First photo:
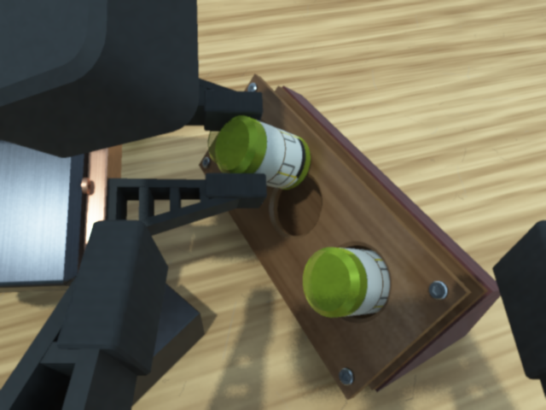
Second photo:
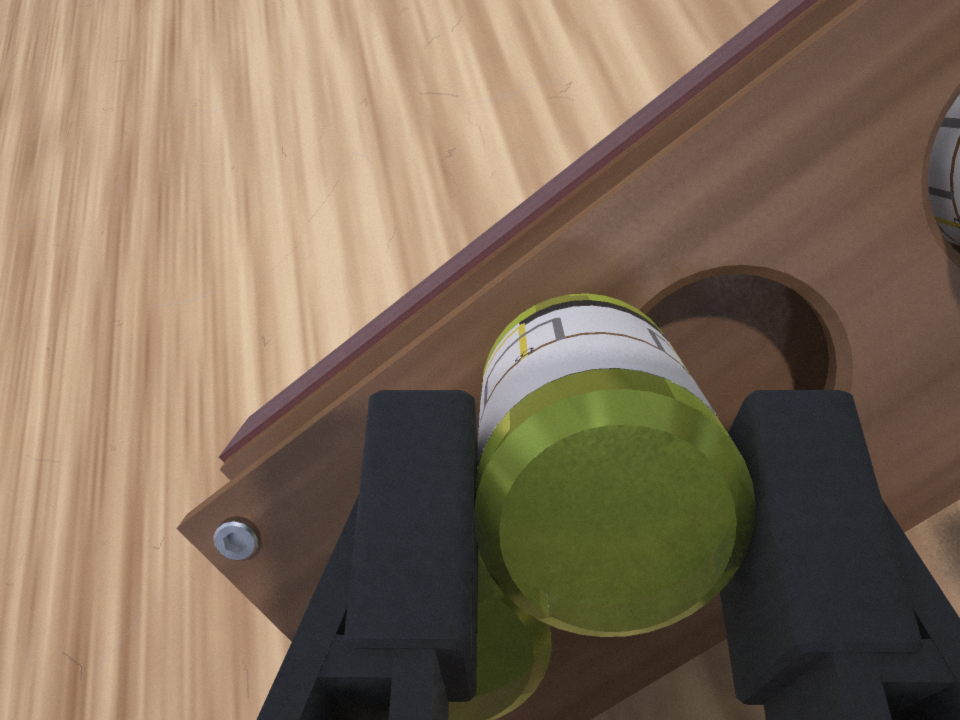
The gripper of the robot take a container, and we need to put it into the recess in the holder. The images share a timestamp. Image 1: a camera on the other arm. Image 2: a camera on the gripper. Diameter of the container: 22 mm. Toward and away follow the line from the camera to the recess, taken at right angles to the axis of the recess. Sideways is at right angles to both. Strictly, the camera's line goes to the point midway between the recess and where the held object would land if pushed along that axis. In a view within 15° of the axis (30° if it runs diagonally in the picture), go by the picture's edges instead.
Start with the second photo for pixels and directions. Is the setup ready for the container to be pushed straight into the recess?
No. Shift the container 15.1 mm right and 8.3 mm to the far side. Then push it straight in.
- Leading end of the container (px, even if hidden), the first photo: (292, 163)
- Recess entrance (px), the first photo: (294, 204)
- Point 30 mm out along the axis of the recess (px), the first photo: (238, 193)
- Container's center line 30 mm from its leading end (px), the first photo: (237, 146)
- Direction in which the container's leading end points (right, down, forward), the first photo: [0.68, 0.13, 0.72]
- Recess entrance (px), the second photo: (729, 384)
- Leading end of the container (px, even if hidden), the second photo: (578, 382)
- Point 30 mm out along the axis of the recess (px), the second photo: (829, 516)
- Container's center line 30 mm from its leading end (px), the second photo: (612, 513)
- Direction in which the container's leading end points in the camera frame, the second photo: [0.02, -0.32, 0.95]
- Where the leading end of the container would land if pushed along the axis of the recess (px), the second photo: (578, 382)
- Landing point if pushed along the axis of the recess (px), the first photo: (292, 163)
